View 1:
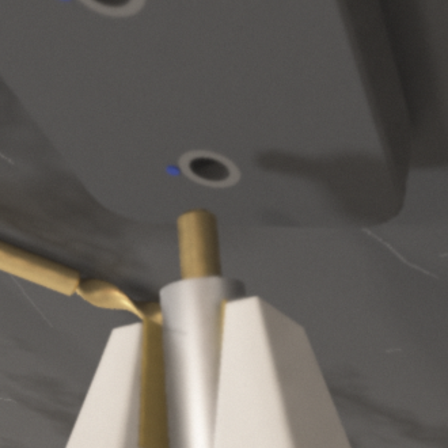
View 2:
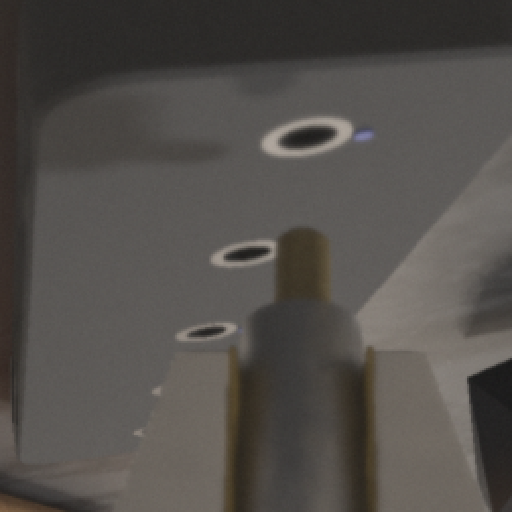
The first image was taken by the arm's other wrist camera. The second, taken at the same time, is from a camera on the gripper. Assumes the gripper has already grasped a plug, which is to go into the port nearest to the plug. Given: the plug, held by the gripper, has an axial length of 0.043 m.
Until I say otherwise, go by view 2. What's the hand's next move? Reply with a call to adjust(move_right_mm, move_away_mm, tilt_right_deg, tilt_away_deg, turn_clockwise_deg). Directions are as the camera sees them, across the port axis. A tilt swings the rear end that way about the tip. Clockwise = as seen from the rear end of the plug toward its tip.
adjust(2.3, -2.4, 8, 19, 0)

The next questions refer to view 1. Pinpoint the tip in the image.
(196, 213)

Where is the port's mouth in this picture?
(209, 169)

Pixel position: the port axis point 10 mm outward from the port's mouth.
(193, 226)

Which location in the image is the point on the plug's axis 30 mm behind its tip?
(214, 433)

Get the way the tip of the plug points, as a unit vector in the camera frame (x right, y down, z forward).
[-0.08, -0.92, 0.37]

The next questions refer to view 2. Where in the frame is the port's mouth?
(307, 137)

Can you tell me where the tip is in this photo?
(302, 238)

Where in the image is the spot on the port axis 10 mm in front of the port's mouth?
(325, 229)

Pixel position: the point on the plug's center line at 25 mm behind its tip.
(301, 467)

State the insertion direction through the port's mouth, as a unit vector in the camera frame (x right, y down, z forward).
[-0.17, -0.92, 0.35]

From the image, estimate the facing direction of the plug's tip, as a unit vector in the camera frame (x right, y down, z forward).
[0.00, -0.78, 0.63]

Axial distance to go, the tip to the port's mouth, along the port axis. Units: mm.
9.7 mm

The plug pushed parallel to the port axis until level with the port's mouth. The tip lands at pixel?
(286, 149)

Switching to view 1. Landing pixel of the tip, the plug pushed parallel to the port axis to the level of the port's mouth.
(212, 157)
